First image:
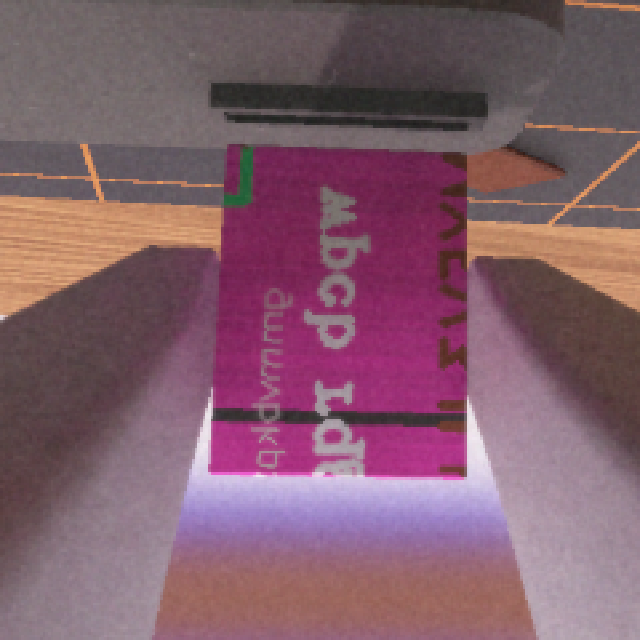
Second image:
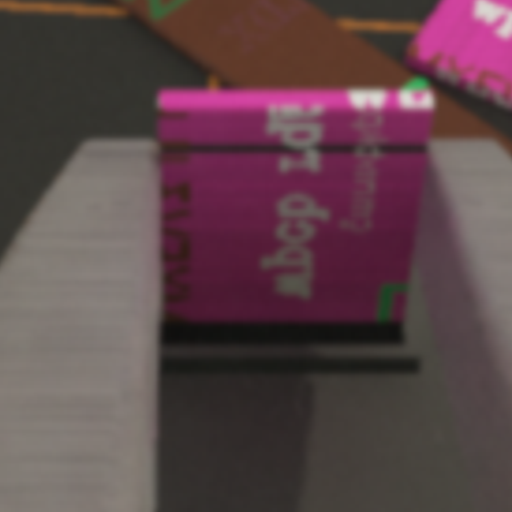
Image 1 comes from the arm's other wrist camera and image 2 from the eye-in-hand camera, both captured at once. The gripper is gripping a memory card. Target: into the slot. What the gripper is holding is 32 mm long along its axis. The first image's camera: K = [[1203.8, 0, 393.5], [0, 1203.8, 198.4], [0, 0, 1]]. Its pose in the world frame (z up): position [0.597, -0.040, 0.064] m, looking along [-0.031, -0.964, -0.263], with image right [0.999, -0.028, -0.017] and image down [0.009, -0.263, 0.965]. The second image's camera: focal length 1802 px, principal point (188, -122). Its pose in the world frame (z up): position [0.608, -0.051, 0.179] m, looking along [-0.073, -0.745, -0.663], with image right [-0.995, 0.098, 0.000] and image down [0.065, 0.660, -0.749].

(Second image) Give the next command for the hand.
It's lined up and straight, so guide it straight in.
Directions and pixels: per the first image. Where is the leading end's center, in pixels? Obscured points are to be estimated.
(347, 150)
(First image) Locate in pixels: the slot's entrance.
(348, 121)
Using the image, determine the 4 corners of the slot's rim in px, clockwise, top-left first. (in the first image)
(224, 112), (471, 122), (467, 130), (226, 121)
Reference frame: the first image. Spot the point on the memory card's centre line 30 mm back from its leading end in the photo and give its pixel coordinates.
(338, 455)
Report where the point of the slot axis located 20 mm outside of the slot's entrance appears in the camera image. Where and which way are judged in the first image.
(342, 318)
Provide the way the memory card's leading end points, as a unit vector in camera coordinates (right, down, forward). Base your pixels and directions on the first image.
[0.02, -0.96, 0.26]
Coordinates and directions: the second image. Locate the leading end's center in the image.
(283, 313)
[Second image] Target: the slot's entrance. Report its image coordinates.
(282, 333)
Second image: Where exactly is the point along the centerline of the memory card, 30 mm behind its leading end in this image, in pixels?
(294, 114)
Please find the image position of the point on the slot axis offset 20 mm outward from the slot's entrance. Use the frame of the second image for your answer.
(289, 209)
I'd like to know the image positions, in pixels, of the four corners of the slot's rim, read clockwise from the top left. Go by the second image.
(159, 321), (403, 321), (406, 345), (159, 345)
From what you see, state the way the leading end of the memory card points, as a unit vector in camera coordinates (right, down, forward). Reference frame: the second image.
[0.00, 0.75, 0.66]
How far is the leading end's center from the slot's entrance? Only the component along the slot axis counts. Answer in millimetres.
3.0 mm
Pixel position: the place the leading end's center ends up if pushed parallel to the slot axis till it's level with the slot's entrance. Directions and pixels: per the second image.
(282, 330)
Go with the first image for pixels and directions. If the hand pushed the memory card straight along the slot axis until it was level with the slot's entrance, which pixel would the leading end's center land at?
(347, 123)
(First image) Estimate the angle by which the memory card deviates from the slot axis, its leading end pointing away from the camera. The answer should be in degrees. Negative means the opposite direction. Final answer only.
0
